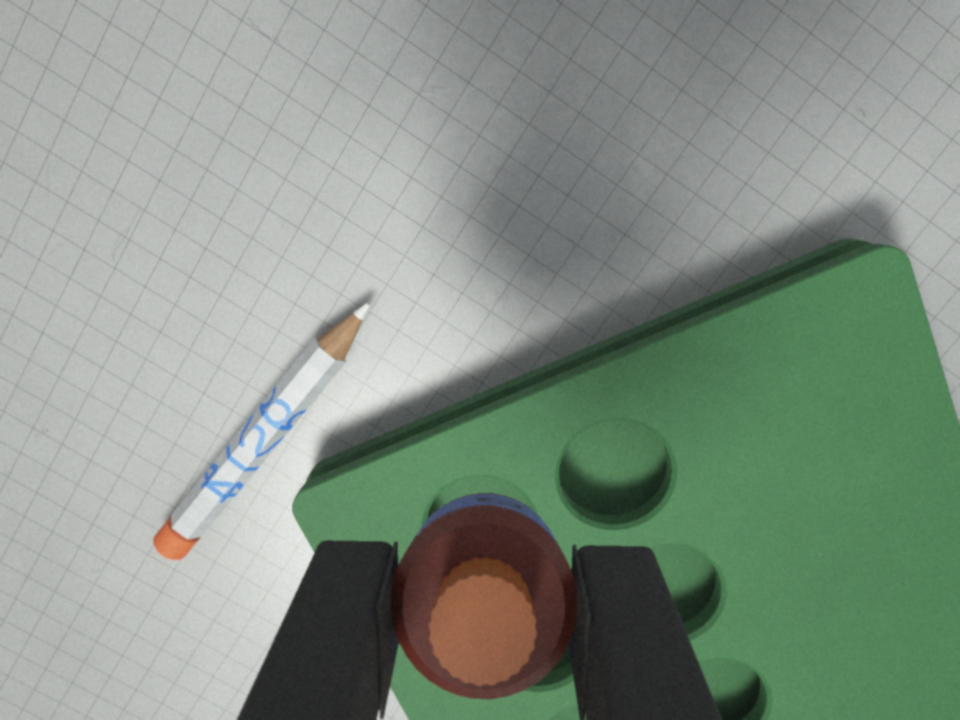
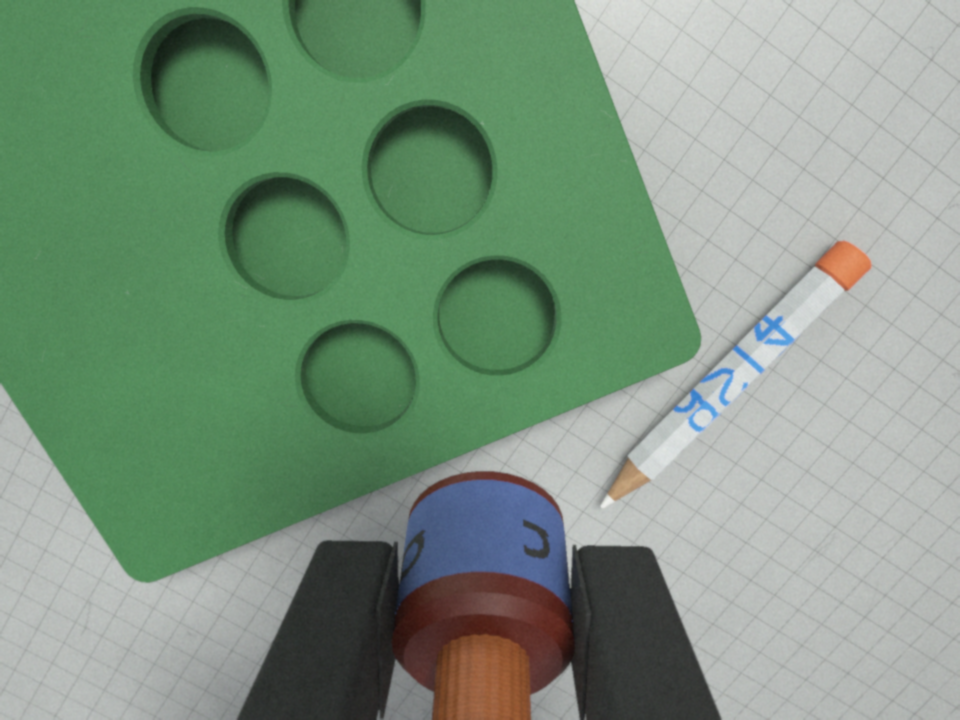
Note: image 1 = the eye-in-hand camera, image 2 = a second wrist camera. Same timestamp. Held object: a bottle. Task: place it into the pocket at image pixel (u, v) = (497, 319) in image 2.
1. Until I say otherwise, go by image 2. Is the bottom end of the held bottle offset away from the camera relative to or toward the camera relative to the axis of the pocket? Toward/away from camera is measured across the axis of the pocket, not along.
Away

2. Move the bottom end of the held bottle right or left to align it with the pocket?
Right

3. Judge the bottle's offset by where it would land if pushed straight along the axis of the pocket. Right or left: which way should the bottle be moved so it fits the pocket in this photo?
right

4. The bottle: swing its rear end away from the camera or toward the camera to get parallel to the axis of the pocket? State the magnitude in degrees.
Toward, 20°

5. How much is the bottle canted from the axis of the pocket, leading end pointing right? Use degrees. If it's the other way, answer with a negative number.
0

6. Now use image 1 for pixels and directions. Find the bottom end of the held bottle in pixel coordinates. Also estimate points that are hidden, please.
(485, 567)

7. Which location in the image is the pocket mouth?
(480, 529)

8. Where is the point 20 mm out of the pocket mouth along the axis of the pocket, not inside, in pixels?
(479, 569)

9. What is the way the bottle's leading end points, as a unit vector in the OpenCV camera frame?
[0.02, 0.09, 1.00]

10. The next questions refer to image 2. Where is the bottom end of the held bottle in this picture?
(486, 517)

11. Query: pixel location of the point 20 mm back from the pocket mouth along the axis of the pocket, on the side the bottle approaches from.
(497, 339)

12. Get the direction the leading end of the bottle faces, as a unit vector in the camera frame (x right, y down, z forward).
[0.02, -0.59, 0.81]

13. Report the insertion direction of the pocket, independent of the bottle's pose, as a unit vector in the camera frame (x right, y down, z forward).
[0.02, -0.27, 0.96]

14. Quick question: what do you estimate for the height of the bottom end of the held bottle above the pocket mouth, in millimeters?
57.2 mm

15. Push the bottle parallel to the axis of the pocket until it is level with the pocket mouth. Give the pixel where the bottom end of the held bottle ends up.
(488, 408)

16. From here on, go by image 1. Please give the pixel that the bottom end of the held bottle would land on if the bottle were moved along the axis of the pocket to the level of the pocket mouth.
(488, 448)

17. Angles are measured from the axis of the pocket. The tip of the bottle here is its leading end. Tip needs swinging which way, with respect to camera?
Toward the camera.
